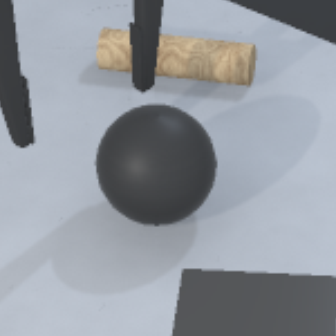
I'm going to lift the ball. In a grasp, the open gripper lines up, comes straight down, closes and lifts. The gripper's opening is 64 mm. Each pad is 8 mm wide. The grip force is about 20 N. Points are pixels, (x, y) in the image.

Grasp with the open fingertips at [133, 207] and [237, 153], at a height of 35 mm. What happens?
It slips out as the fingers close.
